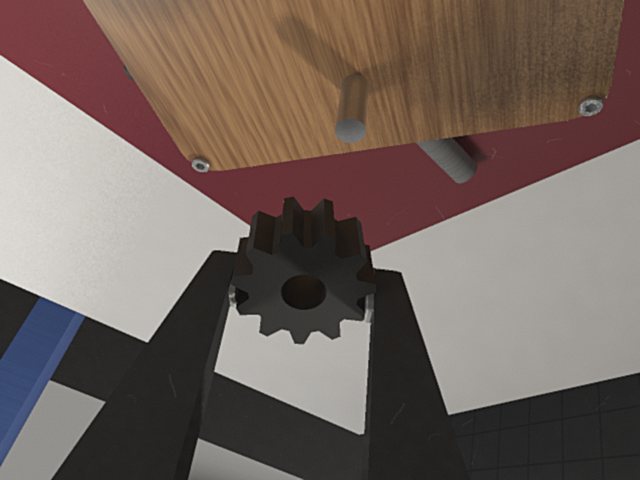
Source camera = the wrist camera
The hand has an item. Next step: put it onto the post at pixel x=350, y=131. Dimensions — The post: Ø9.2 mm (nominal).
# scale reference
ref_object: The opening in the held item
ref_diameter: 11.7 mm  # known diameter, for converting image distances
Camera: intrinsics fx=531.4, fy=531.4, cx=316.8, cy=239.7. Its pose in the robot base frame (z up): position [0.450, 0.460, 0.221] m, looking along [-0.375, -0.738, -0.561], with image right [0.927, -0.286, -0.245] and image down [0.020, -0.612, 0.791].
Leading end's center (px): (304, 252)
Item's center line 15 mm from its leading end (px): (303, 286)
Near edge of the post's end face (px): (352, 118)
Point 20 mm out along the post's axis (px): (344, 179)
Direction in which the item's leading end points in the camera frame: [-0.01, -0.57, 0.82]
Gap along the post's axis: 33.1 mm
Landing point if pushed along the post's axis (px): (317, 170)
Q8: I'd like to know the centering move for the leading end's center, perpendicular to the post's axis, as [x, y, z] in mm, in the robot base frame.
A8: [14.1, 13.5, -2.0]
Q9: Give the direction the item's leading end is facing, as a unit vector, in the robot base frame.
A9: [-0.33, -0.26, -0.91]
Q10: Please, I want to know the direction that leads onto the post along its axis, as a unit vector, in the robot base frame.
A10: [-0.14, 0.00, -0.99]
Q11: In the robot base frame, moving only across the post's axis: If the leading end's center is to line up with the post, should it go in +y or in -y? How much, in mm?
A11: +y, 13.5 mm
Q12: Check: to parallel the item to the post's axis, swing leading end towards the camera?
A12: Yes
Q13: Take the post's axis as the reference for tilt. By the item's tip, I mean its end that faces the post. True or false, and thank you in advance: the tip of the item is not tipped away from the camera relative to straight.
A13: False
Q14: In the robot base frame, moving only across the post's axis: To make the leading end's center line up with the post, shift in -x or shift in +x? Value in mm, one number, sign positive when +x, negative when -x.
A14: 14.1
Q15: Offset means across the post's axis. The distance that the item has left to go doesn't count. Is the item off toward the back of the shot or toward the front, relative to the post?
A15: Toward the back
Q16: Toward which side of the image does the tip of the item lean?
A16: Left
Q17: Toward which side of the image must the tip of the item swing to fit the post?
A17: Right
